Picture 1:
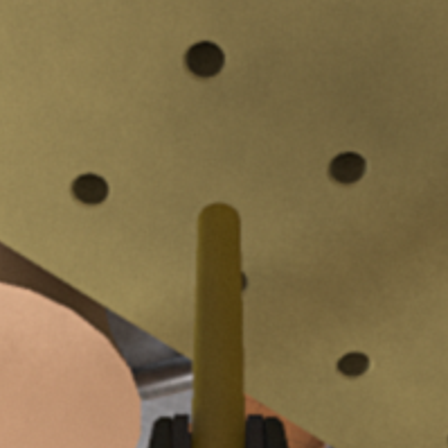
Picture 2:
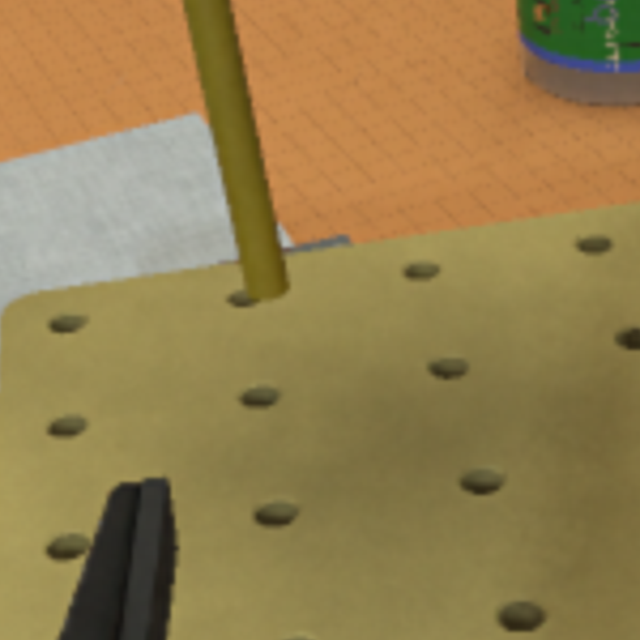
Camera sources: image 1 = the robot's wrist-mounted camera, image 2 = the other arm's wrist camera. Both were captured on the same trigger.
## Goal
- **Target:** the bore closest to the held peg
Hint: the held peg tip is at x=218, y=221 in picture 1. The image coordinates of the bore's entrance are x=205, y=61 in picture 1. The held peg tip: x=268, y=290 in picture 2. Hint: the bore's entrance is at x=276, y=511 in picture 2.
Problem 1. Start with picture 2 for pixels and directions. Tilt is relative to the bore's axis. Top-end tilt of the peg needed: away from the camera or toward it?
The top end needs tilting 3° toward the camera.
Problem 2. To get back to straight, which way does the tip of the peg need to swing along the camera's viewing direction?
Away from the camera
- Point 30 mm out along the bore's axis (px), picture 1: x=203, y=160
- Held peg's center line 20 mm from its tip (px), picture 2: x=240, y=161
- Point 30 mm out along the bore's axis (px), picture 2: x=249, y=349
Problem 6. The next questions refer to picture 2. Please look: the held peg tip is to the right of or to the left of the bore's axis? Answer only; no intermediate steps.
Right
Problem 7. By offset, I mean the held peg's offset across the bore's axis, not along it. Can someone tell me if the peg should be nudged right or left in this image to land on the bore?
It should be nudged left.
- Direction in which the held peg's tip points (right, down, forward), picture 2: [0.14, 0.82, 0.56]
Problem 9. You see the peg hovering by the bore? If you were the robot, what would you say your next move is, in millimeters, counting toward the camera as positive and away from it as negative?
-1.4 mm
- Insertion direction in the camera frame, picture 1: [0.00, -0.68, 0.73]
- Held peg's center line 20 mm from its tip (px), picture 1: x=218, y=301
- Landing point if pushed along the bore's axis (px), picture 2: x=303, y=512
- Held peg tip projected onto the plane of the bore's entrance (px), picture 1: x=219, y=81
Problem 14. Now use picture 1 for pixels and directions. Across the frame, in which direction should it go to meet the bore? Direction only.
left
